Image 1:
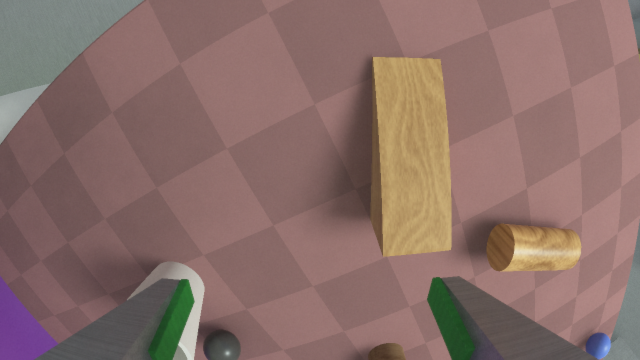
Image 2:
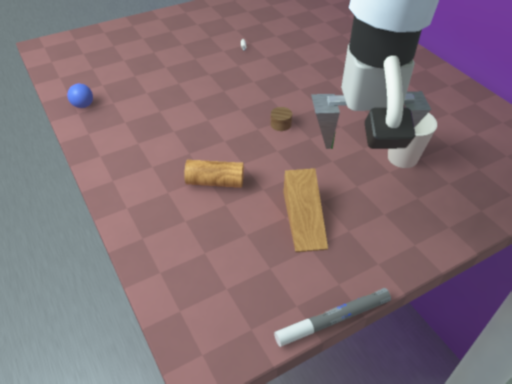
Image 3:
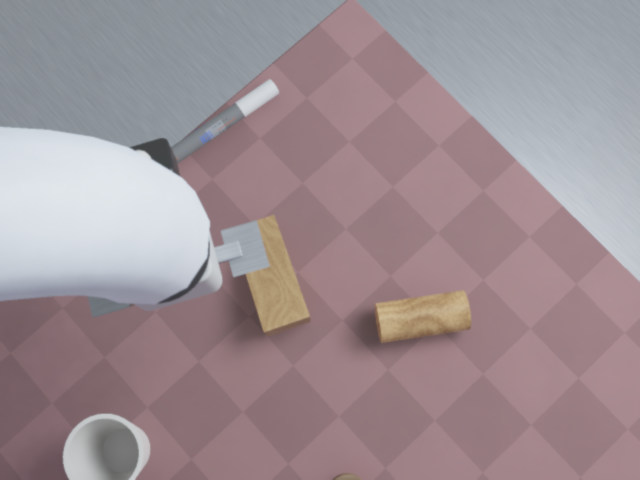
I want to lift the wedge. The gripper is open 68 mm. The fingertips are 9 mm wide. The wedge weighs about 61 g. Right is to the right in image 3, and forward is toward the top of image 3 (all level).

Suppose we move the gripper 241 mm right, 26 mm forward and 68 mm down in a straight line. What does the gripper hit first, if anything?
Nothing
